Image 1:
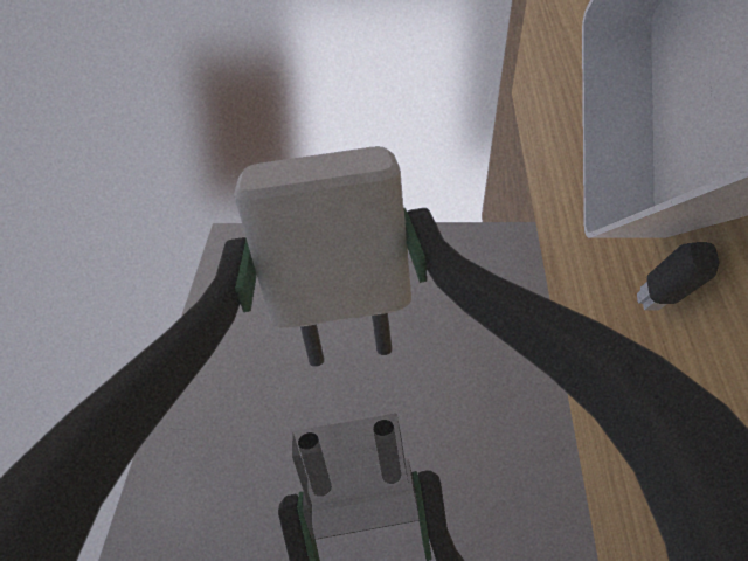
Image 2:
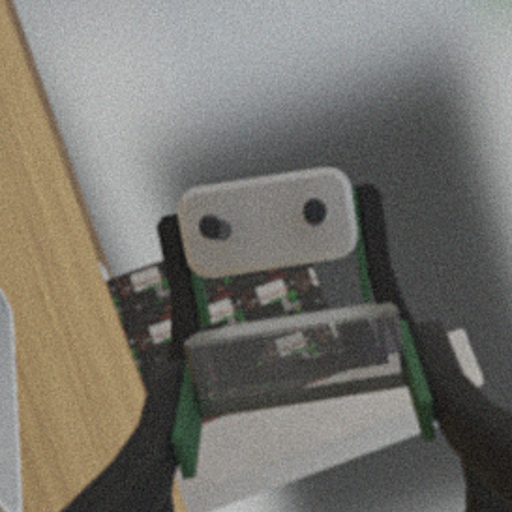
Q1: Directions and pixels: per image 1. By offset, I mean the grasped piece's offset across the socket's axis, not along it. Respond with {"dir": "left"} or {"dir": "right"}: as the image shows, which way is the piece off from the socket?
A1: {"dir": "right"}
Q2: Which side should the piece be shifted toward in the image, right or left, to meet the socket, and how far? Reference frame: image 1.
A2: Left, 6 mm
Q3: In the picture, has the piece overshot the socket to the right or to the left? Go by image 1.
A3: It has overshot to the right.
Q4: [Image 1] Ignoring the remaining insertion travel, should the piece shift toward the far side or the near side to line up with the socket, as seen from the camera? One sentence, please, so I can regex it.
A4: It should shift toward the near side.
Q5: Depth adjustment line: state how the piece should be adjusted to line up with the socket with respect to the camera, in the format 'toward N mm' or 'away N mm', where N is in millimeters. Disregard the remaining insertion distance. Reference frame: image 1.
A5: toward 21 mm
